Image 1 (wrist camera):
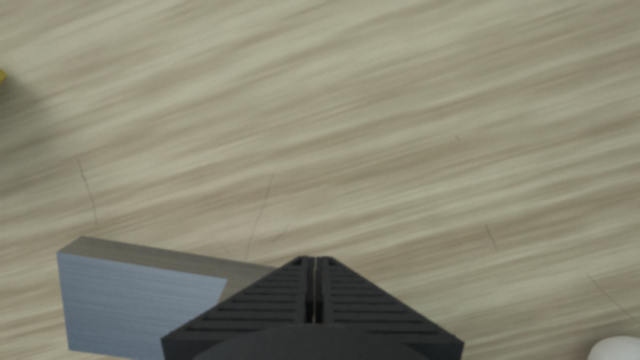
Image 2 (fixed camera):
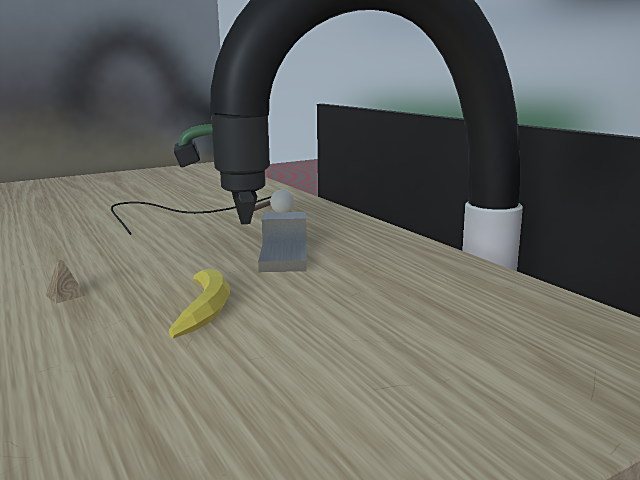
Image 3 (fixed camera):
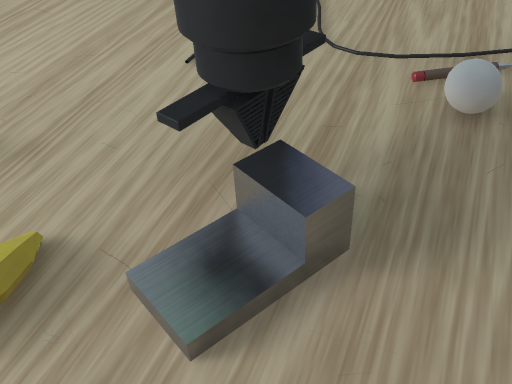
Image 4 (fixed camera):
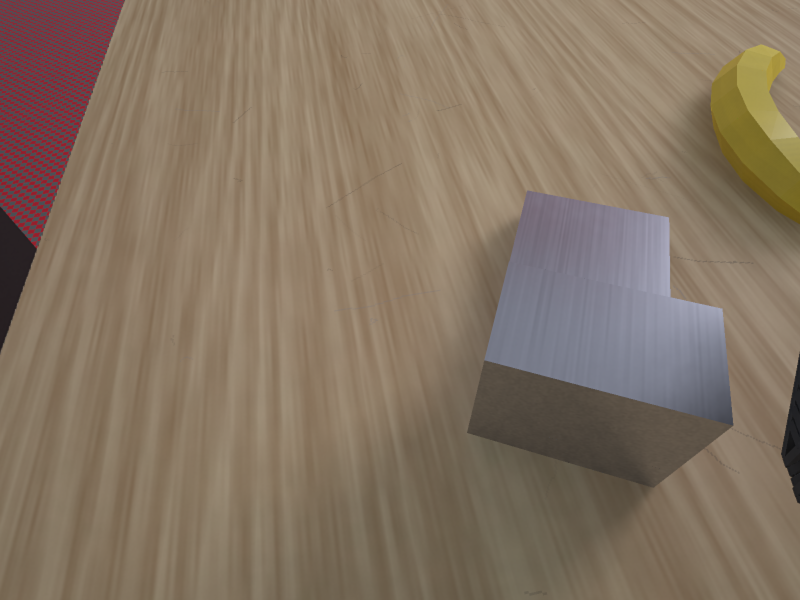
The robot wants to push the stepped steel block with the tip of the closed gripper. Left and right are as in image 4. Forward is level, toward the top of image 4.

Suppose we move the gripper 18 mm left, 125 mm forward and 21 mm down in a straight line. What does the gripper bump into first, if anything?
The stepped steel block
